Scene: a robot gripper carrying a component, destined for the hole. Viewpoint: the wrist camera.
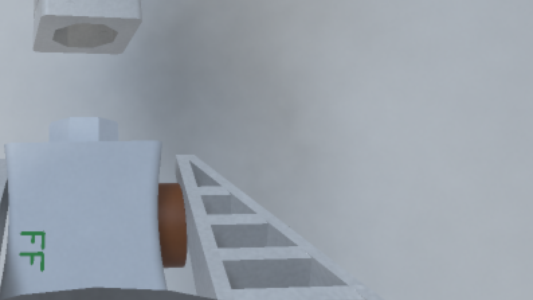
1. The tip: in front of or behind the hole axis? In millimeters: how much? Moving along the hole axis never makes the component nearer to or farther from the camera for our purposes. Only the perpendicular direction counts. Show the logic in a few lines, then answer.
Tip at [83, 124], hole at [85, 36]
Gap along the axis ≈ 19.3 mm
Pushed straight in, it lands at [82, 34]
Its miss has a component of 1.6 px toward the viewer
Scale that way ≈ 1.71 px/mm
Offset = 1.6 / 1.71 = 0.9 mm
Answer: 0.9 mm in front
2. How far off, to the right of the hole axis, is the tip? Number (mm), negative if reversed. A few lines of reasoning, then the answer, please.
Tip at [83, 124], hole at [85, 36]
Gap along the axis ≈ 19.3 mm
Pushed straight in, it lands at [82, 34]
Its miss has a component of 2.8 px to the left
Scale that way ≈ 4.55 px/mm
Offset = 2.8 / 4.55 = 0.6 mm
Answer: -0.6
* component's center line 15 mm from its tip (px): [83, 207]
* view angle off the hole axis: 68°
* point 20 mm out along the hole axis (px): [86, 129]
